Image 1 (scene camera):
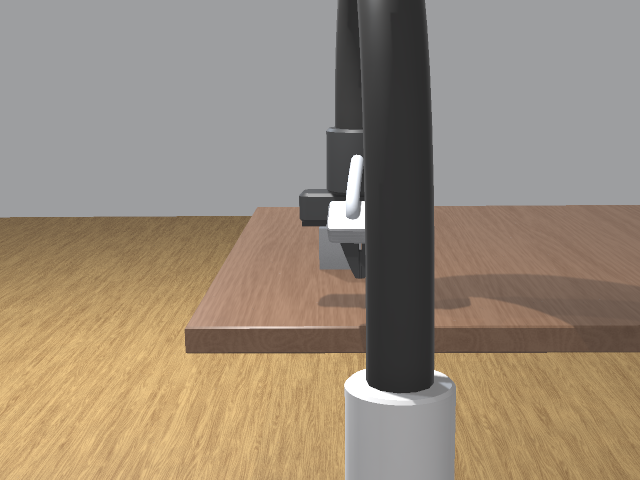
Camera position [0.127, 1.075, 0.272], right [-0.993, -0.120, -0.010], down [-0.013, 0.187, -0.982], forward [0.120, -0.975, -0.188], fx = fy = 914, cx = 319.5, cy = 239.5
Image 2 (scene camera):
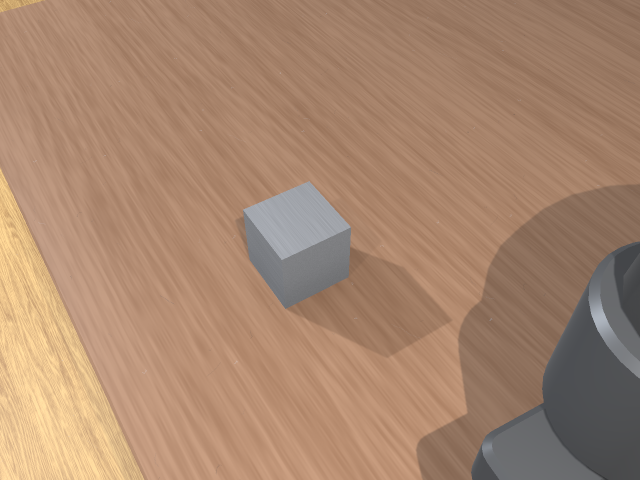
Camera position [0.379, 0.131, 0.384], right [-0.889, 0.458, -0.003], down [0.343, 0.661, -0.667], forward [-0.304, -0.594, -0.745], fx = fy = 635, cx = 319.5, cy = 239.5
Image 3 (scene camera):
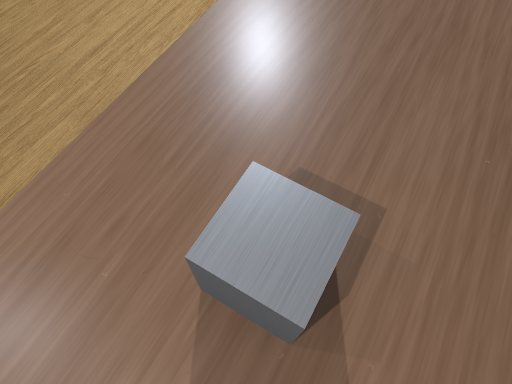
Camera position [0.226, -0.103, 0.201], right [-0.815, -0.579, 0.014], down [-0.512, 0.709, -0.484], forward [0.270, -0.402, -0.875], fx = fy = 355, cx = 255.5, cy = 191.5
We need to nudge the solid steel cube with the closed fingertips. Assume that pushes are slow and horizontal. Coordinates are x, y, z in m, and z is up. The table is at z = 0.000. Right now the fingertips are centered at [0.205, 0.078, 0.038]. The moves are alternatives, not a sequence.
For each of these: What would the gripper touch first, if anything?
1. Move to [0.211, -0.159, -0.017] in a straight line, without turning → The table
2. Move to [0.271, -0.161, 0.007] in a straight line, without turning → The solid steel cube
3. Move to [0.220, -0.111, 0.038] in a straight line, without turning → Nothing
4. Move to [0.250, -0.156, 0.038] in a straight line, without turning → The solid steel cube
